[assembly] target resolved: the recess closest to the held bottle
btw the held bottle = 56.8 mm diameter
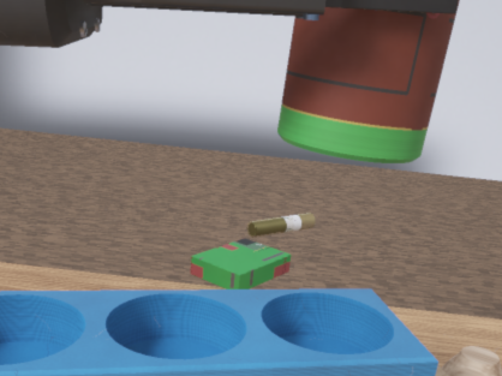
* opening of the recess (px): x=327, y=320
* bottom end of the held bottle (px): x=347, y=146
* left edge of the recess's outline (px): x=262, y=309
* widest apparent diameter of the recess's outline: 134 px
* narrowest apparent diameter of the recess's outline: 58 px
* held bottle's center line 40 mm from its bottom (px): x=369, y=38
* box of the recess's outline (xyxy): [261, 292, 394, 354]
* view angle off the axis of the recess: 64°
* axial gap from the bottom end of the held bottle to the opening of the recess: 77 mm
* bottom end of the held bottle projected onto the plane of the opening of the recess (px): x=320, y=320
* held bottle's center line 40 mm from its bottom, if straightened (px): x=364, y=38
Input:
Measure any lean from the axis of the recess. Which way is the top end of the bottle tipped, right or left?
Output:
It's tipped right.
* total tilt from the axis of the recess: 3°
